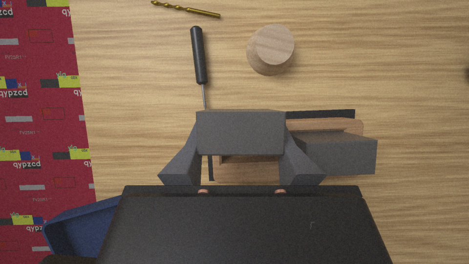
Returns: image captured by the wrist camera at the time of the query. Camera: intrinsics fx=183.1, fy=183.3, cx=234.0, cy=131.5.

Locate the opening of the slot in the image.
(249, 149)
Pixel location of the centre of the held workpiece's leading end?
(238, 123)
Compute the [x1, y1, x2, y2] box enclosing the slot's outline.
[220, 133, 278, 164]
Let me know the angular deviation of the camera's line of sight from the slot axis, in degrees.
15°
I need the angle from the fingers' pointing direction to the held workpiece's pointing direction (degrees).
43°
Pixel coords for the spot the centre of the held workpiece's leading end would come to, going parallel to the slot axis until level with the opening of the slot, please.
(238, 123)
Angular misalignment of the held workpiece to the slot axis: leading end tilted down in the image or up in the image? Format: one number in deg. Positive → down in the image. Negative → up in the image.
0
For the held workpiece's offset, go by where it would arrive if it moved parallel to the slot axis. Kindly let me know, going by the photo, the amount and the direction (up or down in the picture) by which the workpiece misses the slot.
Up, 22.0 mm
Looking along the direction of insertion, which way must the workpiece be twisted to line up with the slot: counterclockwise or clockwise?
counterclockwise
